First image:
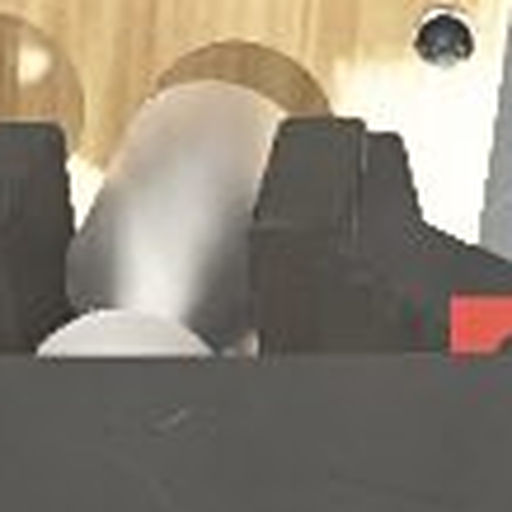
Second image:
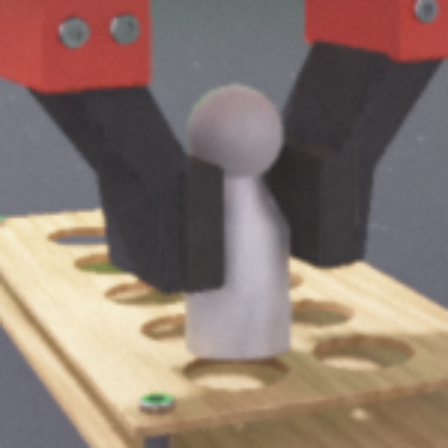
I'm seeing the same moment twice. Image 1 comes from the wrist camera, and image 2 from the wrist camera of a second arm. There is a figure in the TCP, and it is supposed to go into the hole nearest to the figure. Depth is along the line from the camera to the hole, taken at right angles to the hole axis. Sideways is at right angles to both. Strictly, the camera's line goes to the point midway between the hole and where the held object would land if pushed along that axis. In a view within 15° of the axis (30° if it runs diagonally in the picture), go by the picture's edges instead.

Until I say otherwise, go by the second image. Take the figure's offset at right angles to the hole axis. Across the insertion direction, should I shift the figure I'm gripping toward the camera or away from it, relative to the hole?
I should shift it toward the camera.
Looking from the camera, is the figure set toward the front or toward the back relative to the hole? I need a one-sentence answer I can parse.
It is set toward the back.
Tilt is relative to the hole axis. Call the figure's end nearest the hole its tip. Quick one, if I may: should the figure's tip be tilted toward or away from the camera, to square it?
Away
